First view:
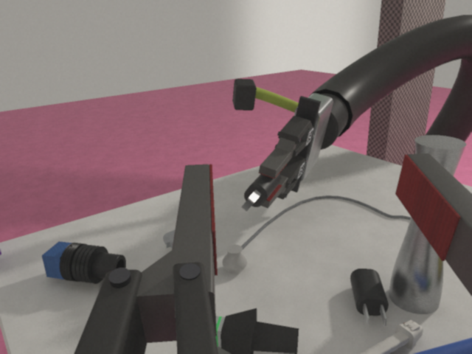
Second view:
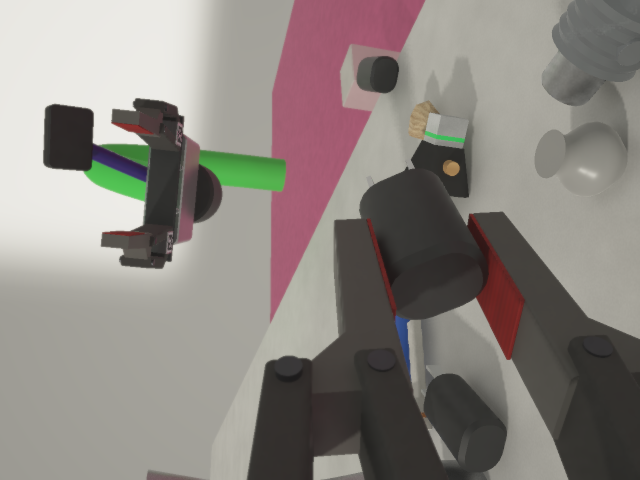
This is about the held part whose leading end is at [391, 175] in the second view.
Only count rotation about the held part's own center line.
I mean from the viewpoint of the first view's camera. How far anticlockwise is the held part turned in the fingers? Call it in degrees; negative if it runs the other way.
-23.7
